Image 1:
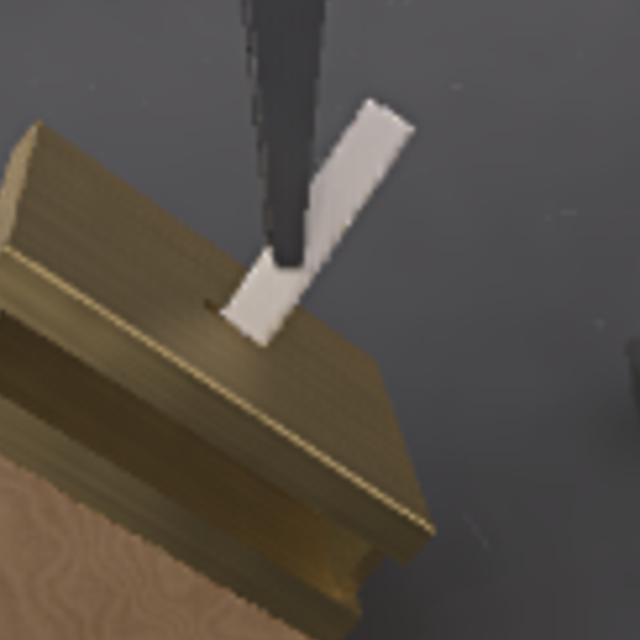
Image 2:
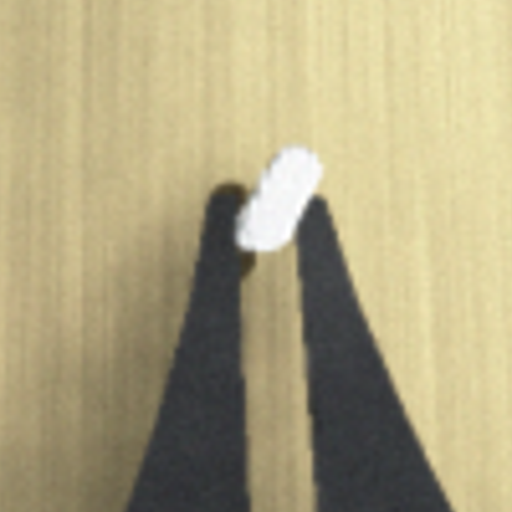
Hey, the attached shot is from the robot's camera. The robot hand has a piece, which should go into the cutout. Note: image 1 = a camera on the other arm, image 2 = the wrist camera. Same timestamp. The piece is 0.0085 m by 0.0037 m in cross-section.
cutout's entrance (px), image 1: (227, 318)
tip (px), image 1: (243, 330)
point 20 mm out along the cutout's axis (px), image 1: (305, 221)
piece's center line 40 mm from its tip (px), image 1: (388, 119)
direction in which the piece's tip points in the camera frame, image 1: [-0.59, 0.79, 0.16]
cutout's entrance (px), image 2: (230, 232)
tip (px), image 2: (264, 207)
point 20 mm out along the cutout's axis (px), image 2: (250, 217)
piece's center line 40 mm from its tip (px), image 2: (281, 197)
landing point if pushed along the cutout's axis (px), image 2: (263, 208)
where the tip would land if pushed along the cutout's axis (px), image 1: (240, 334)

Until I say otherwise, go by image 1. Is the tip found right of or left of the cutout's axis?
right

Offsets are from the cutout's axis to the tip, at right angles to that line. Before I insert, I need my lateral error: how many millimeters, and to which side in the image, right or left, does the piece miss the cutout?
3.1 mm, right

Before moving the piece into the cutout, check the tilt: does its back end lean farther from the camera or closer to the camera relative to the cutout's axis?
farther

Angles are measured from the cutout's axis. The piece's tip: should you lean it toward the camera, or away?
away

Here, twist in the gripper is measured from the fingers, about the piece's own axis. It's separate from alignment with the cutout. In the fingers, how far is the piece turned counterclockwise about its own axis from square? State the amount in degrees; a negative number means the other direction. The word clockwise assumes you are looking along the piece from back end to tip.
-29

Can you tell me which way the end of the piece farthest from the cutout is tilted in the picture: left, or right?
Left

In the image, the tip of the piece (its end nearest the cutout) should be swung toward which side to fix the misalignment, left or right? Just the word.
left

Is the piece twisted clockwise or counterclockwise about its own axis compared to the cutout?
clockwise

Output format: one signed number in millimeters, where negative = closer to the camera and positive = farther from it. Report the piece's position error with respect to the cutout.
-2.6

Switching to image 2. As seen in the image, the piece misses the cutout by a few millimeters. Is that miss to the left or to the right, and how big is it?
To the right, 3.3 mm

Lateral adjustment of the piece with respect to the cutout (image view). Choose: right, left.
Left
